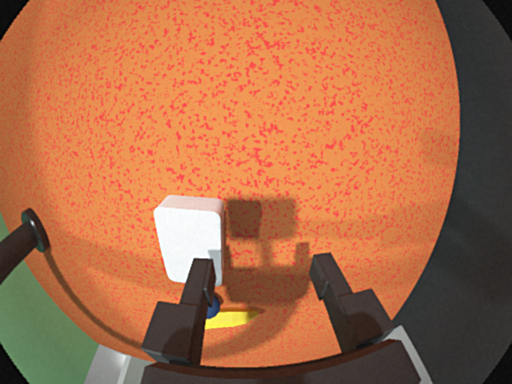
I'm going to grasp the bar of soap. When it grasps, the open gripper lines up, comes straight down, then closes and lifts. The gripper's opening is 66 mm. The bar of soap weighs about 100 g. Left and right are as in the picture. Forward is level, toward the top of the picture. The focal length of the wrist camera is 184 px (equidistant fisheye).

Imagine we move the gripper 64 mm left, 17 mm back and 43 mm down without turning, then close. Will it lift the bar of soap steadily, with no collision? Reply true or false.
true

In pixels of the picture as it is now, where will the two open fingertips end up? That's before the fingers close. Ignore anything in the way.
[159, 246] and [225, 248]

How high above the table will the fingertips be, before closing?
16 mm

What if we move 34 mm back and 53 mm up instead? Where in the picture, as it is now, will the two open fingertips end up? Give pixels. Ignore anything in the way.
[215, 359] and [320, 351]

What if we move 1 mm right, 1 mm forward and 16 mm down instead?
[218, 252] and [305, 248]

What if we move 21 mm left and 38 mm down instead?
[196, 236] and [274, 235]

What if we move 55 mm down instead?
[222, 225] and [293, 224]

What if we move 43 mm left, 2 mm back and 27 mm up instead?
[145, 293] and [250, 302]

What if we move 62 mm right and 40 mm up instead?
[322, 311] and [406, 285]

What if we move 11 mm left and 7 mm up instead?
[197, 274] and [297, 272]

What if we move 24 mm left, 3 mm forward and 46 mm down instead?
[194, 228] and [269, 227]
